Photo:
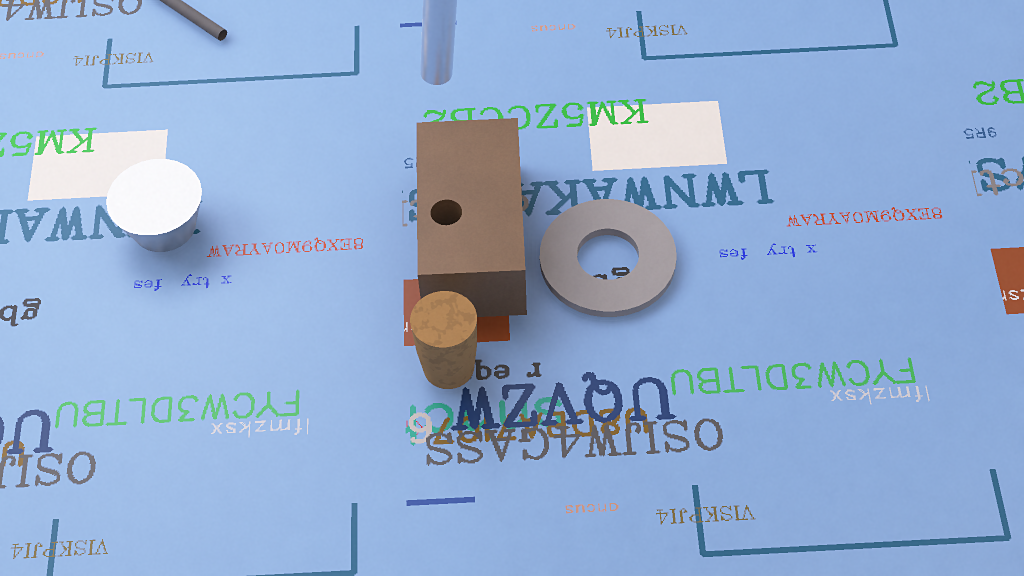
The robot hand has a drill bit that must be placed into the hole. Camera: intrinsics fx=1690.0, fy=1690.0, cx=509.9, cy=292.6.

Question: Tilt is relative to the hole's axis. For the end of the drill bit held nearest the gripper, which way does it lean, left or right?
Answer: right
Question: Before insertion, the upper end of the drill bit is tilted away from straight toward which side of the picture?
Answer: Right
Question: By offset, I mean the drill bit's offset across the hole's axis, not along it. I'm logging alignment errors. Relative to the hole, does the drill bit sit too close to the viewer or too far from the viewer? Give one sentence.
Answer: It sits too far from the viewer.
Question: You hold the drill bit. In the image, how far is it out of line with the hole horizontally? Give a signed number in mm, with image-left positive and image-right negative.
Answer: -1.2 mm
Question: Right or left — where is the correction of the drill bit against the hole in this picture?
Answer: Left
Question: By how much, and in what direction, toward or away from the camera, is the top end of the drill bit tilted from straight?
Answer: 2.4° toward the camera
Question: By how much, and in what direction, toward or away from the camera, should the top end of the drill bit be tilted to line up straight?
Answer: 2.4° away from the camera
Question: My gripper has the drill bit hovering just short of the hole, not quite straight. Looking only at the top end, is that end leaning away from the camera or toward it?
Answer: Toward the camera.
